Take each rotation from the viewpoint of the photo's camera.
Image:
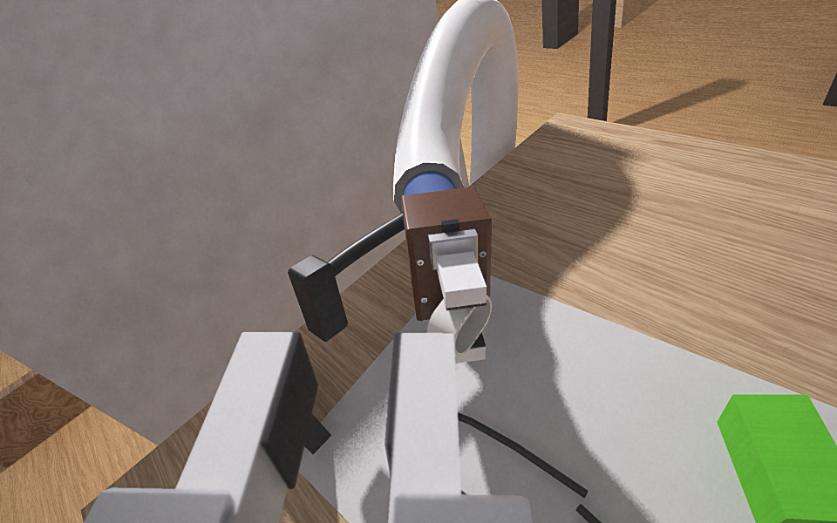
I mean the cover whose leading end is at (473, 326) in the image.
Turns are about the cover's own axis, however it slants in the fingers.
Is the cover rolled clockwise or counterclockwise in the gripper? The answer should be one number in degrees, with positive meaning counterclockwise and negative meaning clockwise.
18
